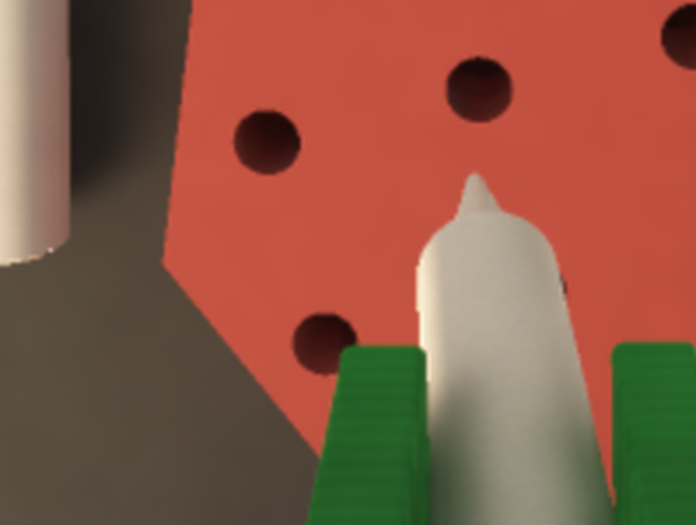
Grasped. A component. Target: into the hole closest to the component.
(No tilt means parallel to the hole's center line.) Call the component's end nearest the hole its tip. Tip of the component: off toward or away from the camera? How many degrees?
Toward, 4°
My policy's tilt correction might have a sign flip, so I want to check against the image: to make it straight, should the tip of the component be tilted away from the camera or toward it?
The tip should be tilted away from the camera.
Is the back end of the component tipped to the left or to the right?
right
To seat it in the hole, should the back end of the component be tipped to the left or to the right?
left
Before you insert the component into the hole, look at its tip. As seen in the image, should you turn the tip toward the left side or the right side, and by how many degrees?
The right side, 5 degrees
